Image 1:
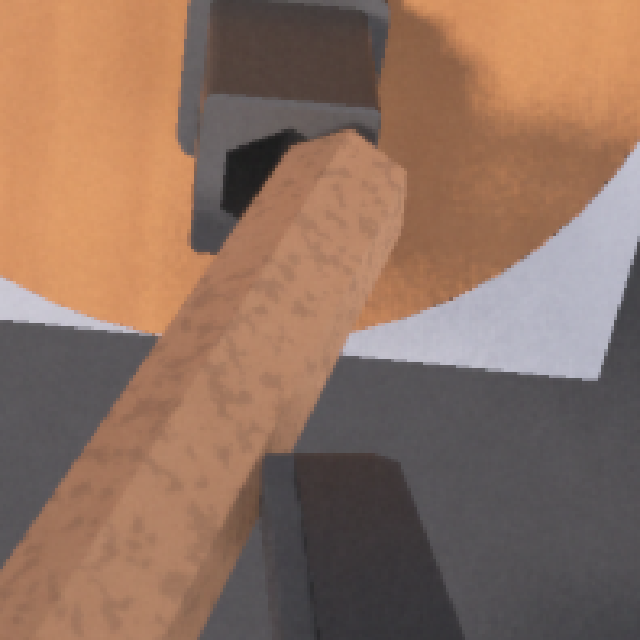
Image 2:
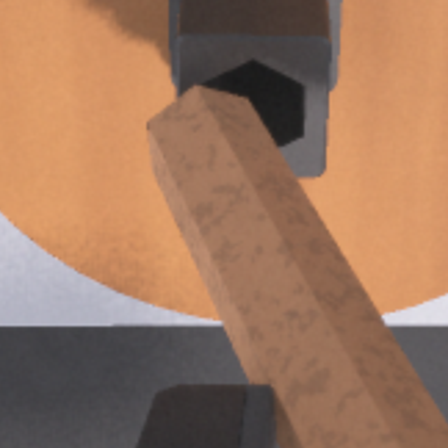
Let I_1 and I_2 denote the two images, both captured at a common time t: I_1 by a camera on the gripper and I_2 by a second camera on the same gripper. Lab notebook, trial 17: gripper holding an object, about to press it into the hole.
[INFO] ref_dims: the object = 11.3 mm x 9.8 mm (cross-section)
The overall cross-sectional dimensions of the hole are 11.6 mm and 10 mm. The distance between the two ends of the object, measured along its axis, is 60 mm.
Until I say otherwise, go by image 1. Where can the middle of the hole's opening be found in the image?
[282, 185]
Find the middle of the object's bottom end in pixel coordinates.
[345, 188]
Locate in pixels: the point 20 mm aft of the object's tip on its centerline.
[266, 324]
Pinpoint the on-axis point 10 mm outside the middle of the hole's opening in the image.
[284, 257]
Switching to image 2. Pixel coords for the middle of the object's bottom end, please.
[199, 134]
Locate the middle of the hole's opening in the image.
[252, 110]
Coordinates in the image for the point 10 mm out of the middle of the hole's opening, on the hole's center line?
[251, 171]
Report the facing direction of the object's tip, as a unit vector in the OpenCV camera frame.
[-0.40, -0.48, 0.78]
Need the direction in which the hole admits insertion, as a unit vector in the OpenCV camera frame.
[-0.08, -0.49, 0.87]
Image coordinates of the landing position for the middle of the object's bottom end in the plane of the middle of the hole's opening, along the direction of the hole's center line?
[200, 123]
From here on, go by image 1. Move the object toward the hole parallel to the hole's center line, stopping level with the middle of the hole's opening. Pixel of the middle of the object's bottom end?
[344, 176]
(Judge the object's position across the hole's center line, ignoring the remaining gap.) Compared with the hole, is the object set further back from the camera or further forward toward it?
Further forward
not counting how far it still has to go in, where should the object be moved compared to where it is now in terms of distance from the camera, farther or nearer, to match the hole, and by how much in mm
farther, 0.7 mm
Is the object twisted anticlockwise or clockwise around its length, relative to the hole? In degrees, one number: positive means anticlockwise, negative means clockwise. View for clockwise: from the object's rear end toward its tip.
+3.7
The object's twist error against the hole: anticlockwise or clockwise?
The twist error is anticlockwise.
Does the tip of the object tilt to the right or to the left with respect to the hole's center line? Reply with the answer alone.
Right
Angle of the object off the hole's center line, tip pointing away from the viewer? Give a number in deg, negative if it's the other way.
+4.3
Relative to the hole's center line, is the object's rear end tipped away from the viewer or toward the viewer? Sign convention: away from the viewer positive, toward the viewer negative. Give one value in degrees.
-4.3
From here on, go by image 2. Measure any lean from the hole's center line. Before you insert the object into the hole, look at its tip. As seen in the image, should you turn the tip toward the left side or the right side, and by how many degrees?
The right side, 19.5 degrees
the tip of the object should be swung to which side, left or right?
right
